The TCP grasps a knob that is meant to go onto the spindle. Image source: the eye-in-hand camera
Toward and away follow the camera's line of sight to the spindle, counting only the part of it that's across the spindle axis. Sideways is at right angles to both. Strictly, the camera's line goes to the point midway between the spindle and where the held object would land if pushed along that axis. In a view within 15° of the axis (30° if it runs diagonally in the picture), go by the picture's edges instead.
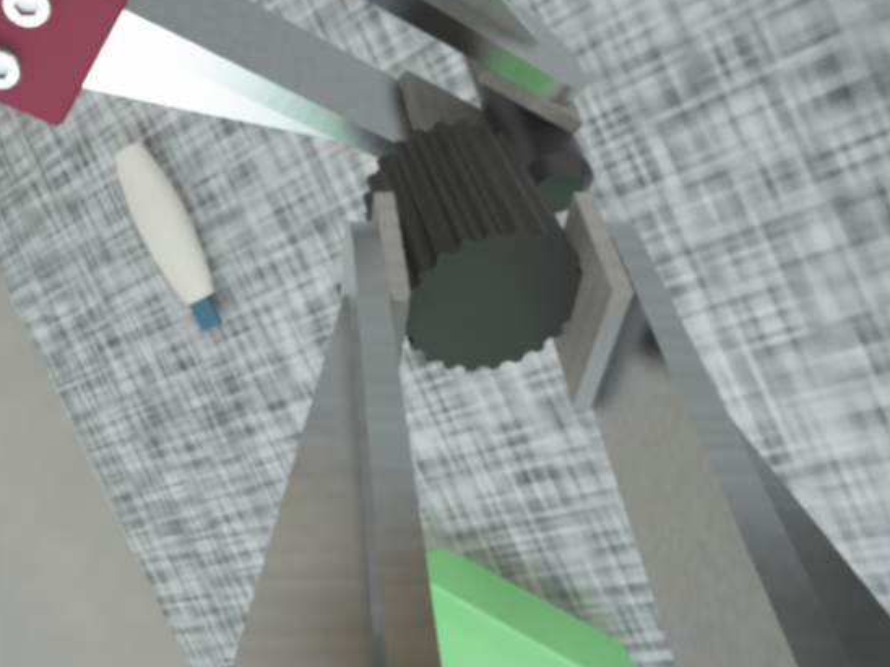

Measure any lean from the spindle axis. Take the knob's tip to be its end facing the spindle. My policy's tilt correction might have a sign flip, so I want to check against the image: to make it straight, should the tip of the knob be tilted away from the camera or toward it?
The tip should be tilted toward the camera.

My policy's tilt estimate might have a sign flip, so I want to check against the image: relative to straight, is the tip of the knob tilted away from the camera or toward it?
The tip is tilted away from the camera.

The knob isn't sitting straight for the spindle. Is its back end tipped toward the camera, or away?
Toward

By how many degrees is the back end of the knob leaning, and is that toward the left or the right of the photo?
5.2°, toward the right.

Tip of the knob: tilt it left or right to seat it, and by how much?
Right by 5.2°

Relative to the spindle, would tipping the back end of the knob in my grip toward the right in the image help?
No

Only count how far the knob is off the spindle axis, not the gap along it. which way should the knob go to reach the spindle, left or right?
right

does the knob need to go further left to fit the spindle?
no

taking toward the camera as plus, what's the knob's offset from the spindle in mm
+7.1 mm

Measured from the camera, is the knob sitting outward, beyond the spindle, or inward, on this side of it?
Inward
